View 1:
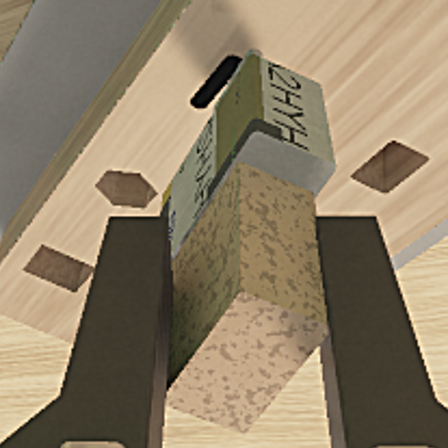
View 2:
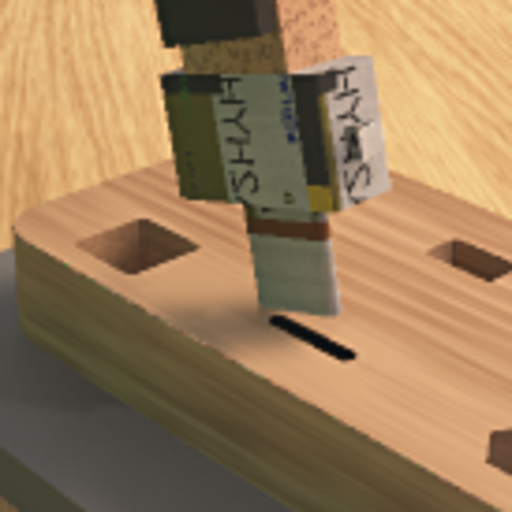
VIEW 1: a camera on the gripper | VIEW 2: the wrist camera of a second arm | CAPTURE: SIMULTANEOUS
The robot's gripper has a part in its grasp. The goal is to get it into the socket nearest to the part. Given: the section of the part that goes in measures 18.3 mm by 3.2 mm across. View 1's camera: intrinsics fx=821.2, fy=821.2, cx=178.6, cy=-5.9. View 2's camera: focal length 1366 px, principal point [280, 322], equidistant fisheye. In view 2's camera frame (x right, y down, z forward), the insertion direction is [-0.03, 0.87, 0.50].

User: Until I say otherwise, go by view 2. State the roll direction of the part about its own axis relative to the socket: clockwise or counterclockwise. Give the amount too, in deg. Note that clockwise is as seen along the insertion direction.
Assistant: counterclockwise, 3 deg

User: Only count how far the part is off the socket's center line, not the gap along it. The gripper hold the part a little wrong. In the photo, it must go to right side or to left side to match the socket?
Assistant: Right side

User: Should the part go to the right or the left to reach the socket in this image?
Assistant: The right

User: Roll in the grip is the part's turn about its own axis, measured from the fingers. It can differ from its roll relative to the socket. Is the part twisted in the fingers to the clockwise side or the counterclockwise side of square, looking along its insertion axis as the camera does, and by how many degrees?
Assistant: the clockwise side, 29 degrees

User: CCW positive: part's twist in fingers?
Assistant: -29°

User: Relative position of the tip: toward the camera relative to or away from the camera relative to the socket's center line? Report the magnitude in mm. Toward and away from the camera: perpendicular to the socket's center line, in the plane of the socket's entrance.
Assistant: away, 6 mm

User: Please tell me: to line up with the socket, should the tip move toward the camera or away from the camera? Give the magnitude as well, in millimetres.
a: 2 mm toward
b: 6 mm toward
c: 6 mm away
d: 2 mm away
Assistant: b

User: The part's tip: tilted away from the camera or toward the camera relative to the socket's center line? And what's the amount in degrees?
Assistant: toward, 10 deg

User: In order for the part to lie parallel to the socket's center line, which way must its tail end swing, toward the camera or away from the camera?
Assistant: toward

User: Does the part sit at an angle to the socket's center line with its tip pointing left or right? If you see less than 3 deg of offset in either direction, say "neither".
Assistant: right

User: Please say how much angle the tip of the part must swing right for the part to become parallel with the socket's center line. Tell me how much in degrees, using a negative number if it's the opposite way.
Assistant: -11
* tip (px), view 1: [237, 81]
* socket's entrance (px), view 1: [215, 82]
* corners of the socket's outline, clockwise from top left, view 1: [229, 52], [246, 60], [203, 111], [186, 103]
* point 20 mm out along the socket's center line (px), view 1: [201, 156]
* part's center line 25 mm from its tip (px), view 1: [238, 157]
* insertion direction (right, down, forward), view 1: [0.17, -0.63, 0.76]
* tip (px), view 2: [300, 309]
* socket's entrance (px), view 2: [311, 337]
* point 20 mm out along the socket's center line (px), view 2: [316, 232]
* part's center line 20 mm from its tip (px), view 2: [283, 198]
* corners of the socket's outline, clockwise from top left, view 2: [263, 320], [280, 313], [361, 354], [344, 363]
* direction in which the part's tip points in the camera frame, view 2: [0.15, 0.93, 0.33]
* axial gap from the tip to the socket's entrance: 2 mm
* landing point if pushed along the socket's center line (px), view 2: [299, 321]
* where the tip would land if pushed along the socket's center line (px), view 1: [238, 73]
